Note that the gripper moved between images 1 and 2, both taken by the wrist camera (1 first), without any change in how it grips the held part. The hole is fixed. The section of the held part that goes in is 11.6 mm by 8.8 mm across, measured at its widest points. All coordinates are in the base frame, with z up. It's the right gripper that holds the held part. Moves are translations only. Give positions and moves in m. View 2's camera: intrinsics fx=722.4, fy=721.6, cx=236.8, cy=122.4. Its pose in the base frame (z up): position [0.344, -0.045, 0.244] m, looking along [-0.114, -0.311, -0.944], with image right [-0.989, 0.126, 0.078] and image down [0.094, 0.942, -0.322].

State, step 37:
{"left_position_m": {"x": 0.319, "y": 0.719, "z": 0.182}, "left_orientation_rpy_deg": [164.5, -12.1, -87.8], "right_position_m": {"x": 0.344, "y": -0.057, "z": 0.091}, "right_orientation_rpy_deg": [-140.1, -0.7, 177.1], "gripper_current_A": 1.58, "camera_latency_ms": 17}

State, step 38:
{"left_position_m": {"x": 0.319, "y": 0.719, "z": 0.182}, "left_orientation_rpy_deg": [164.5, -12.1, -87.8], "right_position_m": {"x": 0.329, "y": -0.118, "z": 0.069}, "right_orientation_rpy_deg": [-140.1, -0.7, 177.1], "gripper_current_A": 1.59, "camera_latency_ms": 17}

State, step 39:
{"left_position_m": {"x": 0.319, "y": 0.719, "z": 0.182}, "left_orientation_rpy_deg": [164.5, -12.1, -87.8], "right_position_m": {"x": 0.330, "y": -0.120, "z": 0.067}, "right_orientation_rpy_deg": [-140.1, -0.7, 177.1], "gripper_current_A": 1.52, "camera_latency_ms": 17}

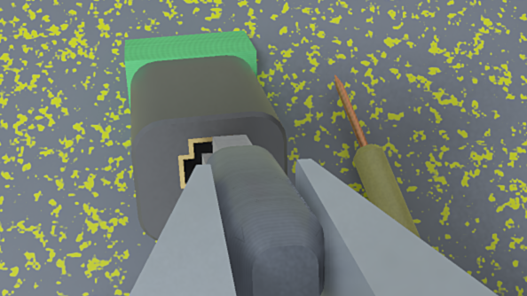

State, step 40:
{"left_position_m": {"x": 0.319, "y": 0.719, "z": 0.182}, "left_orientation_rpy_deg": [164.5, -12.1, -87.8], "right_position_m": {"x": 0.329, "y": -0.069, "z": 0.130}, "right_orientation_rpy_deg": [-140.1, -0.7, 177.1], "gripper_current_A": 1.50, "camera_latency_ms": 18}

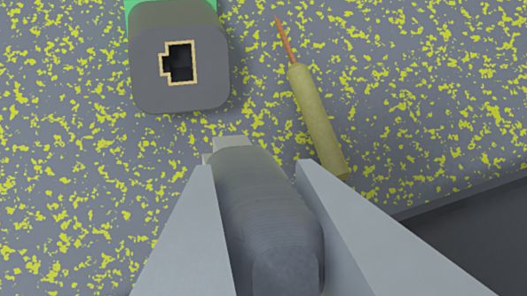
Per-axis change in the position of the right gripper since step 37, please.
{"x": -0.015, "y": -0.012, "z": 0.039}
